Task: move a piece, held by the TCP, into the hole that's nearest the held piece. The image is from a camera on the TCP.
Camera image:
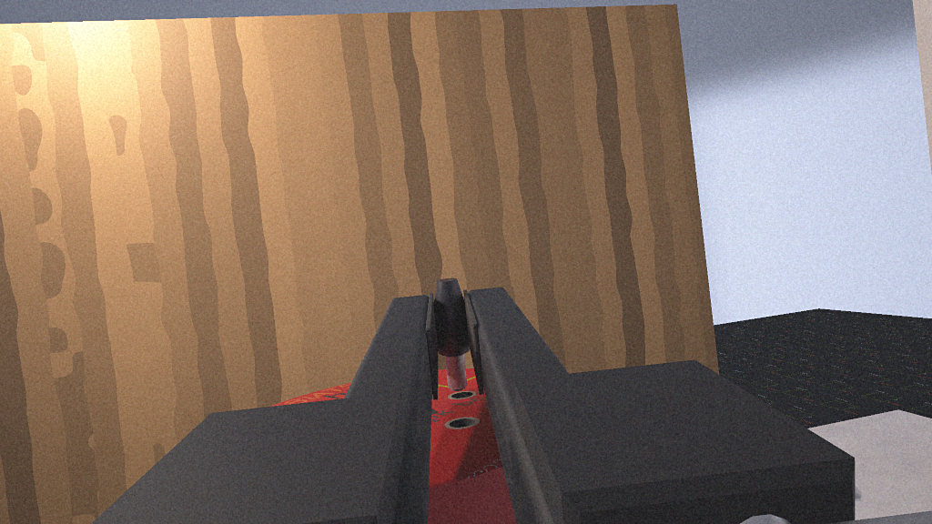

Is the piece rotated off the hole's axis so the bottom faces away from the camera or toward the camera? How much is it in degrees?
away, 6°

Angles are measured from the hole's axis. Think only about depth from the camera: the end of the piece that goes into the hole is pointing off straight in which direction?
Away from the camera

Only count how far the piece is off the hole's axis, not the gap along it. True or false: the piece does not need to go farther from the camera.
True

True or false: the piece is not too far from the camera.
False

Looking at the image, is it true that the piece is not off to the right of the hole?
Yes

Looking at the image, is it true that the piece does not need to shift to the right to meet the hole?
No

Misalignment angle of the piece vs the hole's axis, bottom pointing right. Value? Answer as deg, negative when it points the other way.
-1

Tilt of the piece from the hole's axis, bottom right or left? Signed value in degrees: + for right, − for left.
-1
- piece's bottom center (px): (457, 388)
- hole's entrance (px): (462, 395)
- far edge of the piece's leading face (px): (457, 386)
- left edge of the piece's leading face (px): (451, 389)
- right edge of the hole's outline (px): (473, 393)
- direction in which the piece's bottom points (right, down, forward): [0.09, 0.99, 0.12]
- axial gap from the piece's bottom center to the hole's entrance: 1.5 mm
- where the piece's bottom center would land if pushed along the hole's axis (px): (458, 393)
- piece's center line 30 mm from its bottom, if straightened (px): (445, 283)
